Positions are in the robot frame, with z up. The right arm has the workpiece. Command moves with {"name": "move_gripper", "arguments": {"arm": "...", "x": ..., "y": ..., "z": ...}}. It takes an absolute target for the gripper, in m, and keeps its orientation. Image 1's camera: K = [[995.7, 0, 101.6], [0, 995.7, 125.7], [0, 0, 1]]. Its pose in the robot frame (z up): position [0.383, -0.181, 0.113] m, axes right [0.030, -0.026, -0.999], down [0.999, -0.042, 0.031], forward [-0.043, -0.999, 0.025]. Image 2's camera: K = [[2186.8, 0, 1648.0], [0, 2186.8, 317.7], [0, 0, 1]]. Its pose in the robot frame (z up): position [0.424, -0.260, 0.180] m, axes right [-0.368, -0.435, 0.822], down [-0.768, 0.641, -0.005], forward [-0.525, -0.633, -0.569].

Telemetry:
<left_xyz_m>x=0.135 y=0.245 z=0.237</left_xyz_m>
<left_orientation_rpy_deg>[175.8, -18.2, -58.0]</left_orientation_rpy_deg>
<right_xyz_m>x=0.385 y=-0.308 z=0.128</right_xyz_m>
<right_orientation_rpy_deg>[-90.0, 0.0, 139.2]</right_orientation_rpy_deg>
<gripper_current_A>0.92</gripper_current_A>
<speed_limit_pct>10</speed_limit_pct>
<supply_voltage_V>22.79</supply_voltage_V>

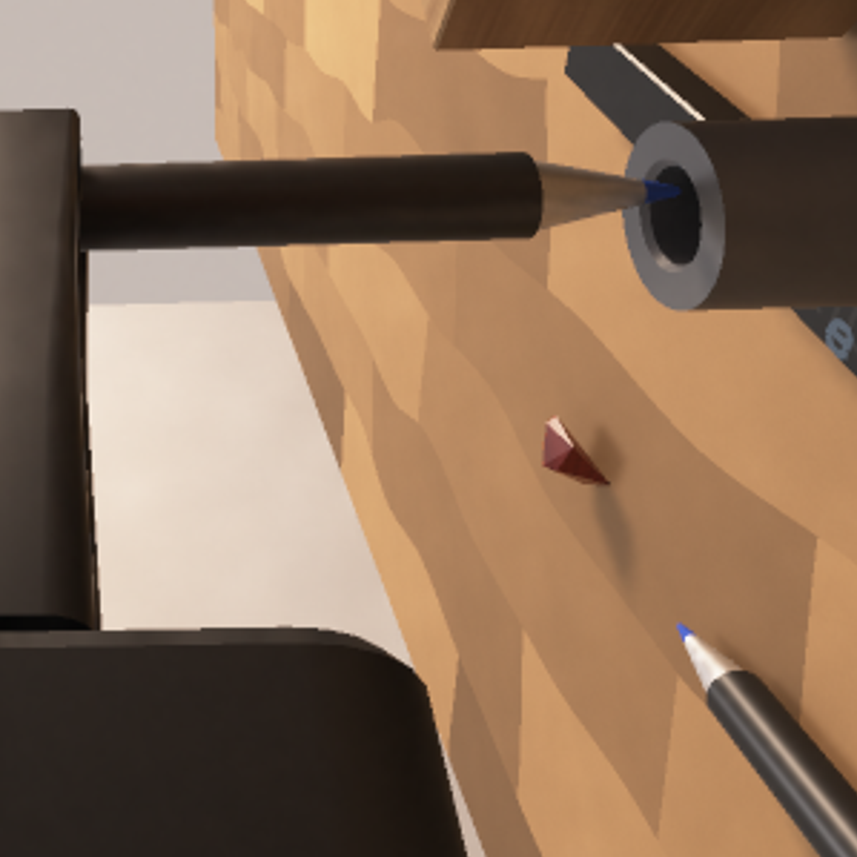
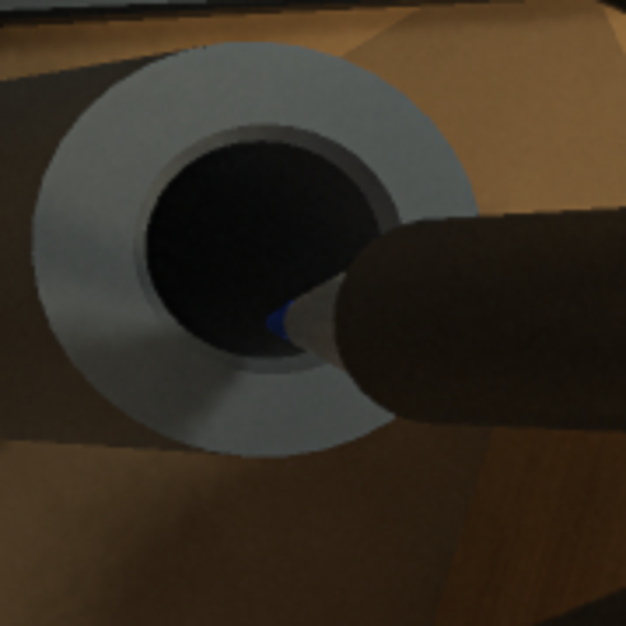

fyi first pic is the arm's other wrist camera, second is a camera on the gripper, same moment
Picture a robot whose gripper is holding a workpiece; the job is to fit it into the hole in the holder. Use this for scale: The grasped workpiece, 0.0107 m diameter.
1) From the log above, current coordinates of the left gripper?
x=0.135 y=0.245 z=0.237

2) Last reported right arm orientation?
[-90.0, 0.0, 139.2]

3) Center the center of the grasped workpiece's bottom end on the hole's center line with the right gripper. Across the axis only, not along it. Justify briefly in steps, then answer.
Now at x=0.385 y=-0.308 z=0.128
Move by x=0.003 y=-0.003 z=0.000
x: 0.385 + 0.003 = 0.388
y: -0.308 - 0.003 = -0.311
z: 0.128 + 0.000 = 0.128
So: {"name": "move_gripper", "arguments": {"arm": "right", "x": 0.388, "y": -0.311, "z": 0.128}}

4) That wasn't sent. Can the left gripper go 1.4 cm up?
{"name": "move_gripper", "arguments": {"arm": "left", "x": 0.135, "y": 0.245, "z": 0.251}}
